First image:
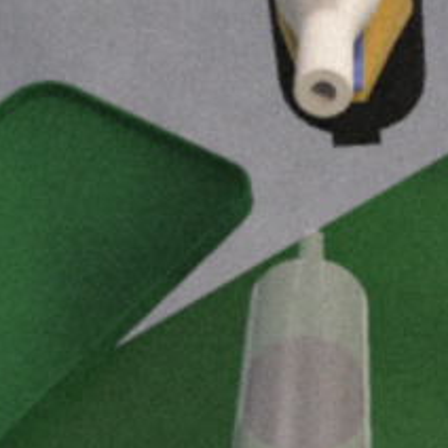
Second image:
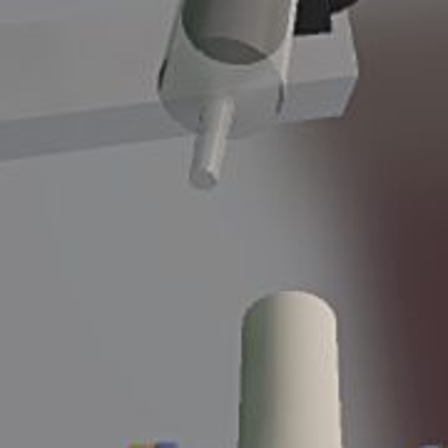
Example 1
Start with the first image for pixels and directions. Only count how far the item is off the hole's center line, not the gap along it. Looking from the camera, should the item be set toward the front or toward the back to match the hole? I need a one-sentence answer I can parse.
It should be set toward the front.
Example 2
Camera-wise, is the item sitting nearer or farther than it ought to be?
farther
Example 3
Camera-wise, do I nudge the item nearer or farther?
nearer
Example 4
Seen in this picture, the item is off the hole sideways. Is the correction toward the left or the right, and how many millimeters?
Toward the right, 0.7 mm
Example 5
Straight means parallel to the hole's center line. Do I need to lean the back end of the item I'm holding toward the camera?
No.
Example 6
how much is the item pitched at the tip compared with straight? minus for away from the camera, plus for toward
-5°
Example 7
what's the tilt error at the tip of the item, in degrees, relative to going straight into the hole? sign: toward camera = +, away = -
-5°
